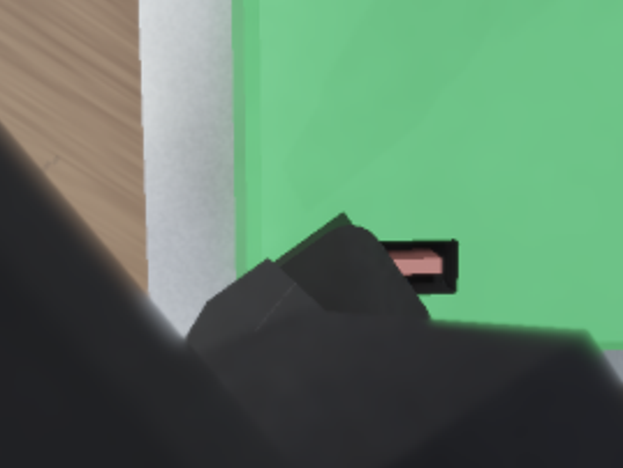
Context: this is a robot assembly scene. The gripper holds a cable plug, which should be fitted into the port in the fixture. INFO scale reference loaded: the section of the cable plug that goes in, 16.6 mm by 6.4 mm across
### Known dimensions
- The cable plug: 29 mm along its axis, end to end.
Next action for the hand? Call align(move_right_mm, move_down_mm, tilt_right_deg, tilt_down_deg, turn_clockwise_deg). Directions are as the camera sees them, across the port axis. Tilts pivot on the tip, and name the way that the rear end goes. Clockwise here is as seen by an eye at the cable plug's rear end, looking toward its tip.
align(12.9, 2.0, -1, -7, 36)
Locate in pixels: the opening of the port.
(390,268)
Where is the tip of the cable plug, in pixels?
(299,273)
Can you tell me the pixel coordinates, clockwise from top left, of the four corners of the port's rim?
(322,242), (459,238), (457,293), (322,298)
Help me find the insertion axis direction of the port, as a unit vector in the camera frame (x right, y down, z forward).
[-0.08, -0.22, 0.97]
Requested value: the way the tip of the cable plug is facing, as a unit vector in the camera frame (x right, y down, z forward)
[-0.10, -0.34, 0.94]
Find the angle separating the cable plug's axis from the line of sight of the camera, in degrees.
22
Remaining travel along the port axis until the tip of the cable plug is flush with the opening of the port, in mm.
10.1 mm
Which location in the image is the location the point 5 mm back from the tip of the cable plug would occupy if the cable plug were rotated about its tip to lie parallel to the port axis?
(305,284)
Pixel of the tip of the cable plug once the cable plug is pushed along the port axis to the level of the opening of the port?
(289,255)
